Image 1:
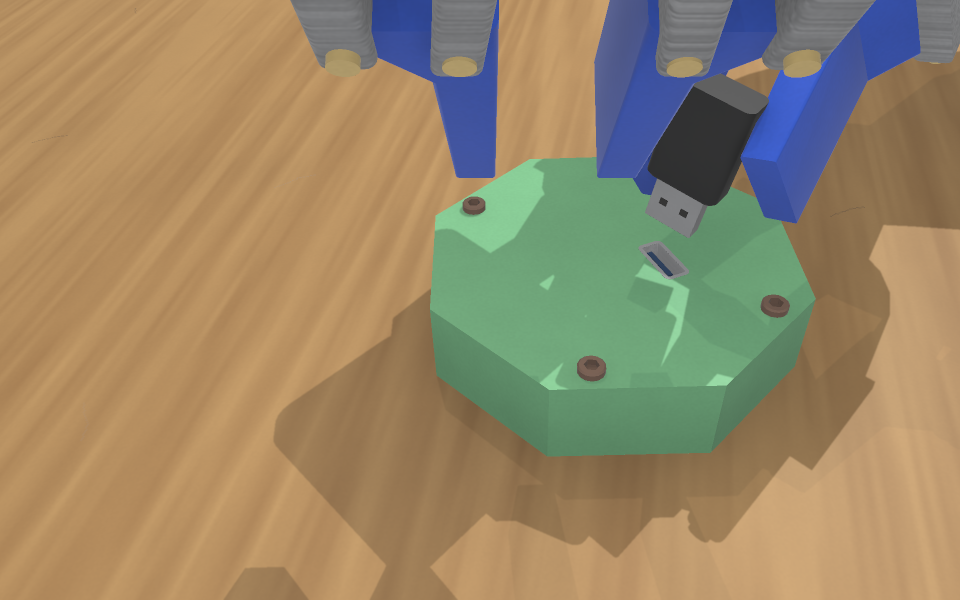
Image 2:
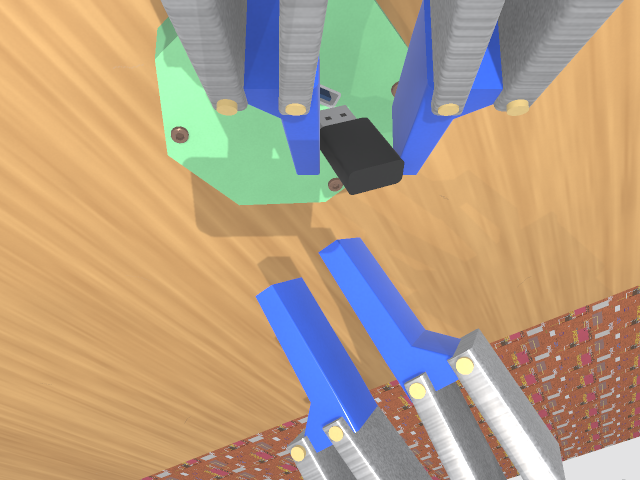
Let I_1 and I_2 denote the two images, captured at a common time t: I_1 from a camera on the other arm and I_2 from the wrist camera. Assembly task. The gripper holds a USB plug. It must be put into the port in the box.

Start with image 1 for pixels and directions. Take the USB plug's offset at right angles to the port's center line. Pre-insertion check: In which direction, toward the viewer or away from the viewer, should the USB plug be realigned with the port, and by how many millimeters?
Away from the viewer, 0.6 mm
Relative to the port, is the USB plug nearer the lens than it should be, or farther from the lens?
Nearer
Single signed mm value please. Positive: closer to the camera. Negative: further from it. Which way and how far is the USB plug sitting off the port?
0.6
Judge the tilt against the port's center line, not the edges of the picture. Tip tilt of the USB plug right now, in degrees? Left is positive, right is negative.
+10.4°
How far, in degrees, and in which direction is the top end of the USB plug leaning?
10.4° to the right
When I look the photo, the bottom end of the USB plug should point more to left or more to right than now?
right
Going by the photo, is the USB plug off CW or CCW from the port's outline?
It's off 29.2° CCW.
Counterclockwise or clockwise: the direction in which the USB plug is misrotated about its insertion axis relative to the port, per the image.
counterclockwise
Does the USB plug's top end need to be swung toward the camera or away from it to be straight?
The top end needs to be swung away from the camera.
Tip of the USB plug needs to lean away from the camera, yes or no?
No
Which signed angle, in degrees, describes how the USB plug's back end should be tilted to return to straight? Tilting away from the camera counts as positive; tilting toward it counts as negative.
+3.8°
